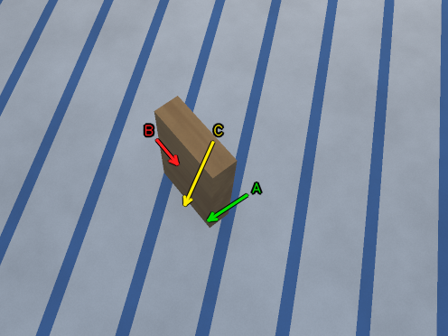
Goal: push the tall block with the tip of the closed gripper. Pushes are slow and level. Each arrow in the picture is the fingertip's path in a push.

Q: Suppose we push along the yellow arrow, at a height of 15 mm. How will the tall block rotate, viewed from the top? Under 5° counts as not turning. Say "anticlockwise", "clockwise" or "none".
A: anticlockwise
